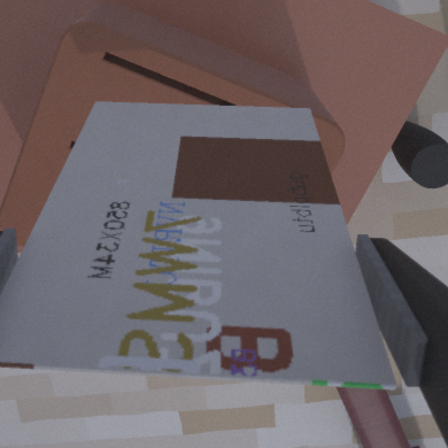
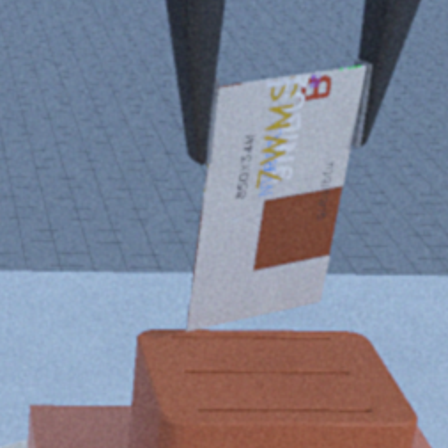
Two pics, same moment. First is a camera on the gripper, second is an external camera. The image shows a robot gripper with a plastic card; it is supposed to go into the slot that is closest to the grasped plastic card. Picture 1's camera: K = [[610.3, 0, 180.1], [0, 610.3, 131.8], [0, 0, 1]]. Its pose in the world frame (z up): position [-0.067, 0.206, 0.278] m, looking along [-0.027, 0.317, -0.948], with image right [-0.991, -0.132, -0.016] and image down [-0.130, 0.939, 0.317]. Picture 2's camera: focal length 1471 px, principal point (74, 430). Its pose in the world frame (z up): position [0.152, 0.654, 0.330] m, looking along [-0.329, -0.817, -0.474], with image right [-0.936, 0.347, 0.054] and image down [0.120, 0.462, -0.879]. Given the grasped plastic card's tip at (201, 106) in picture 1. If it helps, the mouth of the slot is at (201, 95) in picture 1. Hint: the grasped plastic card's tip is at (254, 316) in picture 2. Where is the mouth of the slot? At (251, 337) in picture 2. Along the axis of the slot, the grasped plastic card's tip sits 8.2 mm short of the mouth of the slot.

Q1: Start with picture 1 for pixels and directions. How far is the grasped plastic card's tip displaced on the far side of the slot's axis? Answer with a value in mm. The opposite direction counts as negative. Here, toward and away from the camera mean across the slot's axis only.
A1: +0.6
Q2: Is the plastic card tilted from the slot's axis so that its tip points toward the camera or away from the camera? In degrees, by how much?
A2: toward, 7 degrees
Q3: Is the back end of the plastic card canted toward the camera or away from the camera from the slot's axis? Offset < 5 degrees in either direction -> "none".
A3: away
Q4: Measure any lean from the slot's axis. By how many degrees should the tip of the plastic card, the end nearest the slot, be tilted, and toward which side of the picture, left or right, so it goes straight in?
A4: 3° to the left
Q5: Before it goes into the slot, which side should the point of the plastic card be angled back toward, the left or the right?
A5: It should be angled back toward the left.
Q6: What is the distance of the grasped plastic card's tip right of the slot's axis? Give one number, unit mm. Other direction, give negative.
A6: -0.1
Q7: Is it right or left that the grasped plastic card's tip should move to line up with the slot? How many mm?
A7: right, 0.1 mm
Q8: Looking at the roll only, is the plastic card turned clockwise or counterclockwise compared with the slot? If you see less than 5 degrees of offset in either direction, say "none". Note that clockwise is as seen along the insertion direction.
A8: counterclockwise
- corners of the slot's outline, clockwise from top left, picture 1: (106, 52), (296, 130), (293, 137), (103, 59)
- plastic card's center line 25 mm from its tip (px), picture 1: (197, 151)
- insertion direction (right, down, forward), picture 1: [0.02, -0.32, 0.95]
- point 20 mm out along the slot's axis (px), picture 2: (257, 283)
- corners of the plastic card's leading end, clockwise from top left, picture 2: (189, 329), (315, 301), (317, 303), (190, 331)
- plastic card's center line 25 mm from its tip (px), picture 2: (265, 251)
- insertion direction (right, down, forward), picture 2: [-0.05, 0.88, 0.47]
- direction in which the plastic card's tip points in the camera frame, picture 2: [-0.07, 0.81, 0.59]
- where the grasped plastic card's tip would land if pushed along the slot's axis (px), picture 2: (251, 337)
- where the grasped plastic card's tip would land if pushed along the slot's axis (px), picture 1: (201, 97)
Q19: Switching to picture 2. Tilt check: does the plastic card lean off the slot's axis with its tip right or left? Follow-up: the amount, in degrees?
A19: left, 2 degrees
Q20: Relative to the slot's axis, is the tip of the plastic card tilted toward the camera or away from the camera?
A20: away
